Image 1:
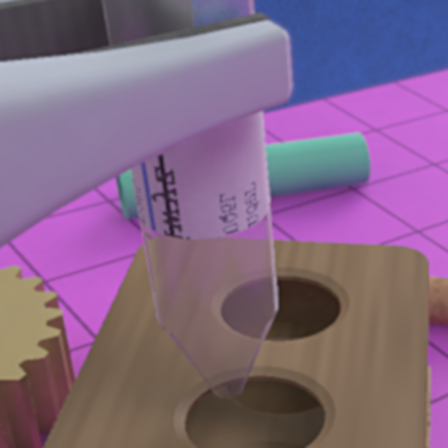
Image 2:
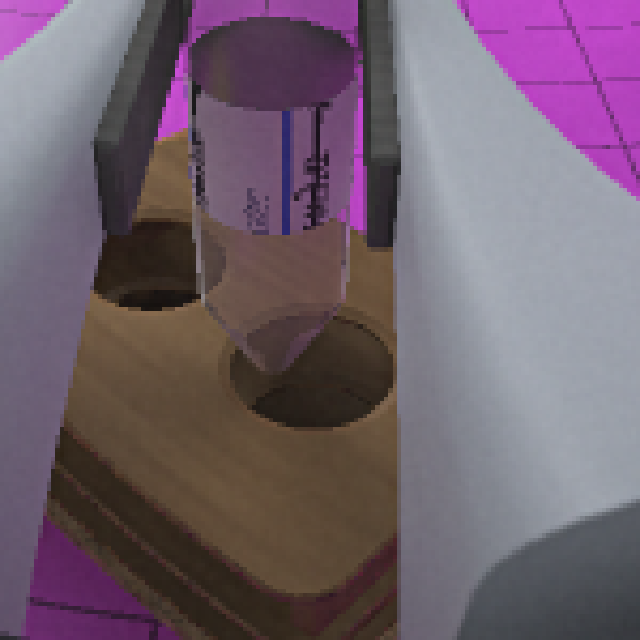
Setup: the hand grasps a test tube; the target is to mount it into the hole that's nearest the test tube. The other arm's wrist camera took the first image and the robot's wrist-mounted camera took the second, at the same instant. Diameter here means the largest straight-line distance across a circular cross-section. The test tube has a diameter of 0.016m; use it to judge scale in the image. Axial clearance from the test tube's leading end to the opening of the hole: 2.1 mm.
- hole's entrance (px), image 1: (255, 413)
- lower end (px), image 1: (228, 389)
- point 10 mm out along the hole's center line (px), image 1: (251, 356)
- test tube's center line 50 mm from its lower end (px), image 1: (185, 49)
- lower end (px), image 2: (272, 362)
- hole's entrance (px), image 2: (312, 364)
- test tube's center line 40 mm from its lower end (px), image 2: (272, 102)
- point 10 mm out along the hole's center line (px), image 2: (313, 311)
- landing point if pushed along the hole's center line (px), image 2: (272, 372)
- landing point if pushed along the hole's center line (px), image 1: (229, 400)

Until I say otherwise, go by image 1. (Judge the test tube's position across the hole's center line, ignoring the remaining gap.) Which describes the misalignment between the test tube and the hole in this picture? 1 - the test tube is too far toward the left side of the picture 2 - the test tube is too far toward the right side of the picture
1

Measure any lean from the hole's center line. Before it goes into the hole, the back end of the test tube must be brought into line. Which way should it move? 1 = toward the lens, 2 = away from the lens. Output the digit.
2

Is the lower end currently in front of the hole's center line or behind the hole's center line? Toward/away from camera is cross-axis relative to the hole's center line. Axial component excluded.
behind

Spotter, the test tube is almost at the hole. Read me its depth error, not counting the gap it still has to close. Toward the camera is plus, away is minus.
-3.4 mm

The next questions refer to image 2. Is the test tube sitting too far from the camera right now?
No

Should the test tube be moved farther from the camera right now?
Yes

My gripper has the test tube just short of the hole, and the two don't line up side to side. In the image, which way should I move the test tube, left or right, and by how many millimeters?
Right, 4.7 mm

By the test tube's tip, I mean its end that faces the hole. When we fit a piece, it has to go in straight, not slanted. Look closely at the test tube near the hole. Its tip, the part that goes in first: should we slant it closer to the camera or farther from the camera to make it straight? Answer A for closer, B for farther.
A

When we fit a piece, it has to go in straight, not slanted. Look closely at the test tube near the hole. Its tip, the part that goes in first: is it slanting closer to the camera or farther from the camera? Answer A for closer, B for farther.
B
